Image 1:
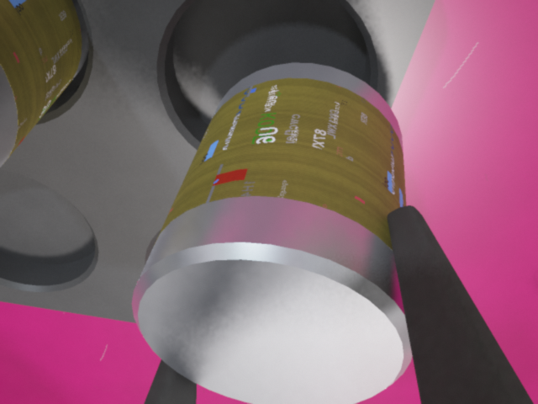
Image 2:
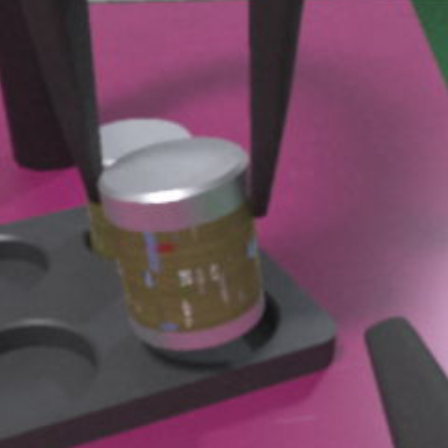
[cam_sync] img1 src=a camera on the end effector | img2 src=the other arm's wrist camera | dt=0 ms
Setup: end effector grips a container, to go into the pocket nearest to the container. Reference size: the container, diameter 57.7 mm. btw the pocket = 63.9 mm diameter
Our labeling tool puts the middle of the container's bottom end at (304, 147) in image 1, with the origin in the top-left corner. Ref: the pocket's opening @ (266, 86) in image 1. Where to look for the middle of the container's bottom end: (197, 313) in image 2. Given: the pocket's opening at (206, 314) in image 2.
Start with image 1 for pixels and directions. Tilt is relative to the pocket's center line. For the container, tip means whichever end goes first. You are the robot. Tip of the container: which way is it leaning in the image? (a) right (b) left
a
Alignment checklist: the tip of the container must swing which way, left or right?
left
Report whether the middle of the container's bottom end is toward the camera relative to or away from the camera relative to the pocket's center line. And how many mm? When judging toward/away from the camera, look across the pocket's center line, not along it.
away, 13.2 mm
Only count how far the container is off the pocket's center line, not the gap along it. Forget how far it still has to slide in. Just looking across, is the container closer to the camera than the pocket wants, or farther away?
farther away
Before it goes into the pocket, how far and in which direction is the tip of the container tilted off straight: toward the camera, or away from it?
3.9° toward the camera
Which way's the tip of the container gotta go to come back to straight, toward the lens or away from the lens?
Away
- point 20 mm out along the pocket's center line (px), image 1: (263, 118)
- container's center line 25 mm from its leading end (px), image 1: (293, 203)
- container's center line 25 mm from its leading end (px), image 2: (188, 263)
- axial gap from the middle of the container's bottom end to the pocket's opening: 13.6 mm
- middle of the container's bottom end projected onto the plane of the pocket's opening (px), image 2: (198, 338)
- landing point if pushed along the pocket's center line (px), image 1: (303, 125)
